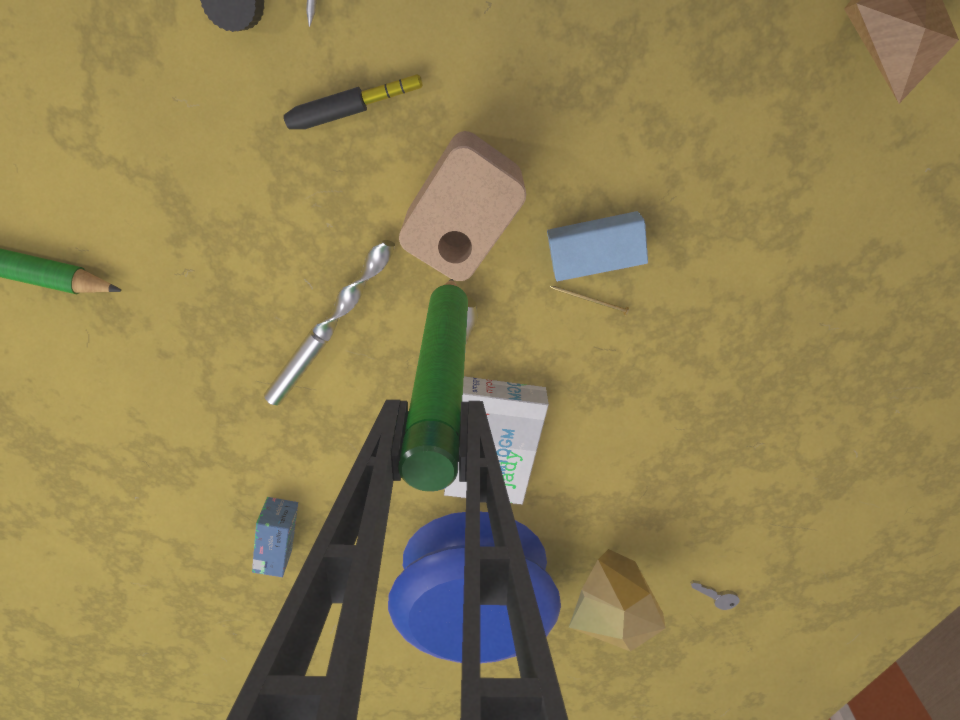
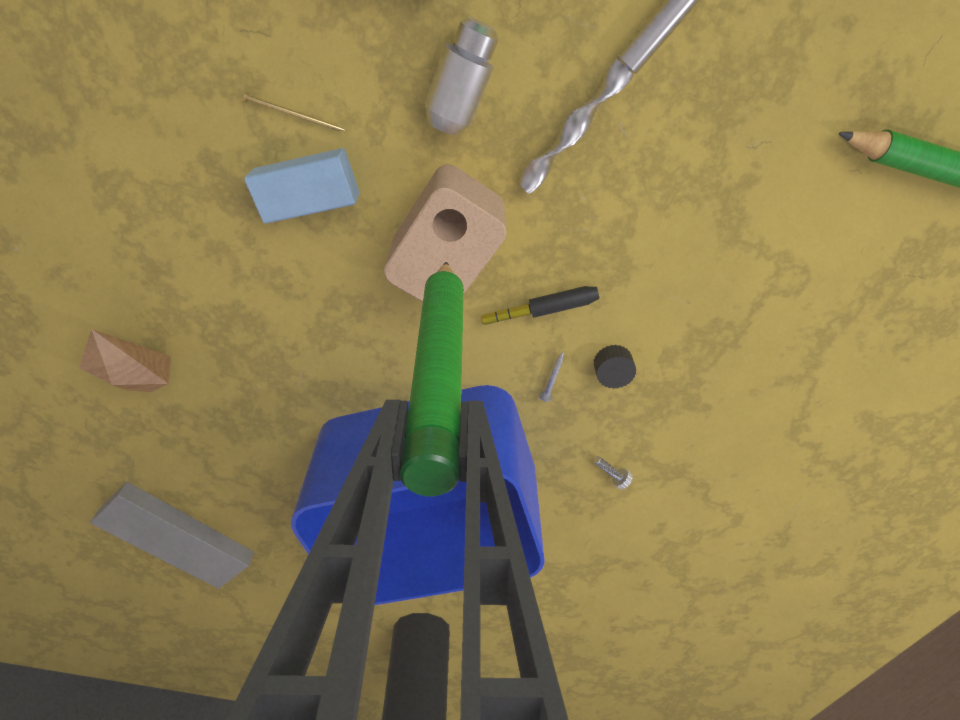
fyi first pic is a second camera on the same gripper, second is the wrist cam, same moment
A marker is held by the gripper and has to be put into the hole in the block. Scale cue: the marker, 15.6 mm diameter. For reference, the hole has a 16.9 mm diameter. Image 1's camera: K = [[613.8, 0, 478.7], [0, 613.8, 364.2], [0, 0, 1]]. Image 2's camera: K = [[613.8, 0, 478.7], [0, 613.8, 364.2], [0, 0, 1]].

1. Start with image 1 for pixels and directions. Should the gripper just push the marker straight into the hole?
Yes. It's lined up and straight, so push it straight in.
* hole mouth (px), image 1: (455,247)
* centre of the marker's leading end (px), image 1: (451,280)
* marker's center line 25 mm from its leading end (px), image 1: (448,304)
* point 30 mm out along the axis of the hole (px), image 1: (452,270)
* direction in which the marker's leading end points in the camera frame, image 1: [0.01, -0.51, 0.86]
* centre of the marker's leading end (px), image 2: (446,263)
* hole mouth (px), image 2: (449,225)
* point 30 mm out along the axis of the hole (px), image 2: (447,251)
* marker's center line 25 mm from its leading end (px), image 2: (444,291)
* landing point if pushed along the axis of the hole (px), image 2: (450,225)
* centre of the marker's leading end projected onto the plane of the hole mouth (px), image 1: (454,247)
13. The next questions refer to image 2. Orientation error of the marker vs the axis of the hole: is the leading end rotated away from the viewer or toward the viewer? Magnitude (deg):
0°
